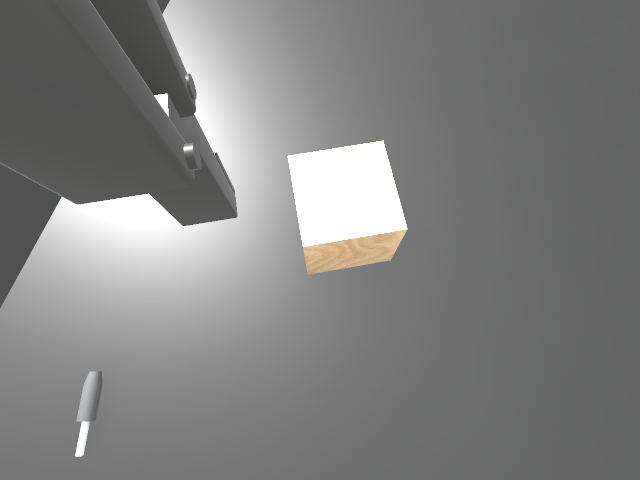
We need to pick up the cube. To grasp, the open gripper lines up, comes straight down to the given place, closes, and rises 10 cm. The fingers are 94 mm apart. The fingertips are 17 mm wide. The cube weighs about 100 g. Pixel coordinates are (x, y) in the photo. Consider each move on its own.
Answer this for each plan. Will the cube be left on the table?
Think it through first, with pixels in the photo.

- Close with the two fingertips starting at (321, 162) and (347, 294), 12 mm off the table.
Way in: clear.
The fingers overlap it by 44 mm from their tips.
Width at the pads: 55 mm
Once gripped, the pads press on it head-on.
Weight: about 100 g
Center of mass: (343, 212), 6 mm horizontally from the middle of where it's gripped
The pads can hold that.
Answer: No.

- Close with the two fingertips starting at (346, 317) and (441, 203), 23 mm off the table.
Way in: clear.
The fingers overlap it by 32 mm from their tips.
They only catch its edge, so the first finger pushes it aside.
Answer: Yes.
